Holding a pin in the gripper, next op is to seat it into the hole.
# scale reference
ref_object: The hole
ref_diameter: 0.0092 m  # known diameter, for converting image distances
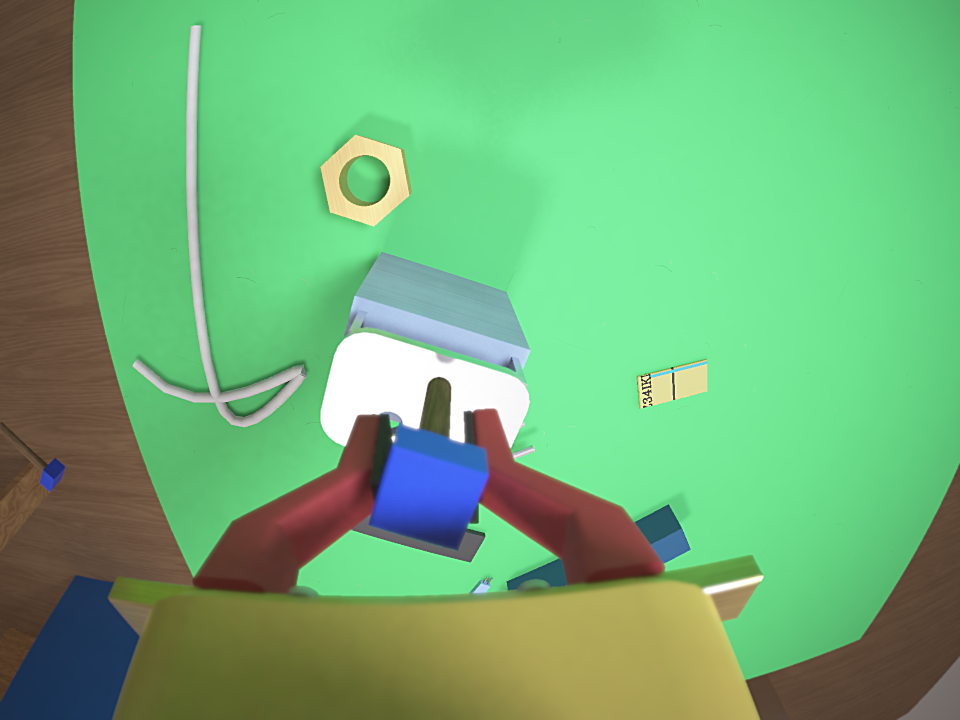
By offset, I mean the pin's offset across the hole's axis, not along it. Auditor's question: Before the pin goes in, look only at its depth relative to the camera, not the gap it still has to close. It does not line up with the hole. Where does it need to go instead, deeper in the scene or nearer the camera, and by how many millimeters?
Deeper in the scene, 21.4 mm

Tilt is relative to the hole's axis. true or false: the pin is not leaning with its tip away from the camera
false

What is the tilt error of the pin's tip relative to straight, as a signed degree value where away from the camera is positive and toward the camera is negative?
+8°

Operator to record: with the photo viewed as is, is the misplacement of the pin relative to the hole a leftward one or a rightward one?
Rightward

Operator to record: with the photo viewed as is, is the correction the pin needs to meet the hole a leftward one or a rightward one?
Leftward

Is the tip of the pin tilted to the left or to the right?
The tip is tilted to the right.

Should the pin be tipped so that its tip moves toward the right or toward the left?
Its tip should move toward the left.
